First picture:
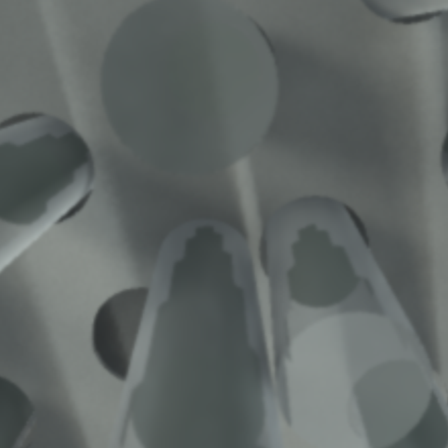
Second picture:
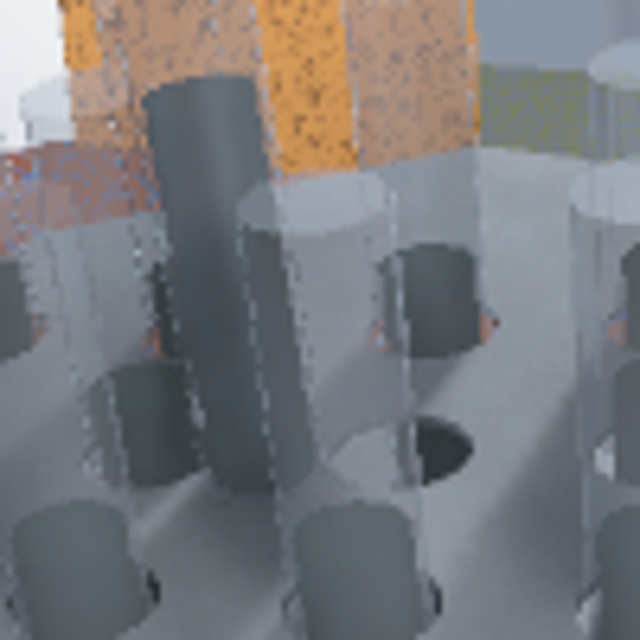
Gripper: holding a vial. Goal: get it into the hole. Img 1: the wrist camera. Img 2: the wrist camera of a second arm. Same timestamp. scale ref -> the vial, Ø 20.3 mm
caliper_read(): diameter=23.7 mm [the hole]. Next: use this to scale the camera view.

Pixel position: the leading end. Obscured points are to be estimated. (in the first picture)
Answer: (205, 263)

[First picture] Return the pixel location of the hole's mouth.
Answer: (143, 337)

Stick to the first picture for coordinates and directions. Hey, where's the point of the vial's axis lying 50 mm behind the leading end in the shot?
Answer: (200, 364)

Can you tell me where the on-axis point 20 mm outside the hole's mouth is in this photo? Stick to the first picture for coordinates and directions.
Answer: (128, 377)

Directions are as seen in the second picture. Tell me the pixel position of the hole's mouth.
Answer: (400, 451)

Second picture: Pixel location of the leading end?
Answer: (266, 476)

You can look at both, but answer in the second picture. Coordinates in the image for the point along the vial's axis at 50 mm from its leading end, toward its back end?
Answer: (215, 190)

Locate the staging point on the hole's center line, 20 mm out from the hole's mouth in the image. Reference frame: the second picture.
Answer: (389, 343)

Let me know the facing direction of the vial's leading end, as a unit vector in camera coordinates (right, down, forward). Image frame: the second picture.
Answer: [0.16, 0.86, 0.48]

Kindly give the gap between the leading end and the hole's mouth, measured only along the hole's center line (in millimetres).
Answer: 1 mm

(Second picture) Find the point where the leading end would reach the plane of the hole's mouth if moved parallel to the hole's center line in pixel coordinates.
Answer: (266, 479)

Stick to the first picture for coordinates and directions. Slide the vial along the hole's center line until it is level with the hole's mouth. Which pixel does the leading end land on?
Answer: (205, 262)

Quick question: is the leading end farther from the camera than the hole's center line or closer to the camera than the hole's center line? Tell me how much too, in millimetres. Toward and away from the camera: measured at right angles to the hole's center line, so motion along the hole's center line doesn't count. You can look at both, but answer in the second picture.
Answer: closer, 4 mm

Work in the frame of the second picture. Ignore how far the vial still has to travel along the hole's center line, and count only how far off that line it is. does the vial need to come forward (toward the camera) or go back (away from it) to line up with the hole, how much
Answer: back, 4 mm

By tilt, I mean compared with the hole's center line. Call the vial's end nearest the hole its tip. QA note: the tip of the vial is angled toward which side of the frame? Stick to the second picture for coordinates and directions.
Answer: Right

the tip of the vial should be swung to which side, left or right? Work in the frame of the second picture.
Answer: left

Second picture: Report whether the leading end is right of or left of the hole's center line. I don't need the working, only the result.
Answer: left

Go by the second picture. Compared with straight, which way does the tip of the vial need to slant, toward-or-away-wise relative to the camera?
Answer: Away from the camera

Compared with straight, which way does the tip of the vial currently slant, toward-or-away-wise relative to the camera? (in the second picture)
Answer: Toward the camera

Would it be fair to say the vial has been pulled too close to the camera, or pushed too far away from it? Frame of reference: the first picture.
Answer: pulled

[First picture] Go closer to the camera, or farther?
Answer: Farther.

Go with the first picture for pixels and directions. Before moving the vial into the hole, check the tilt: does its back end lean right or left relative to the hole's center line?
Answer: right

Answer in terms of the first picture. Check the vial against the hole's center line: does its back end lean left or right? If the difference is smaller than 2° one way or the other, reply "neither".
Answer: right
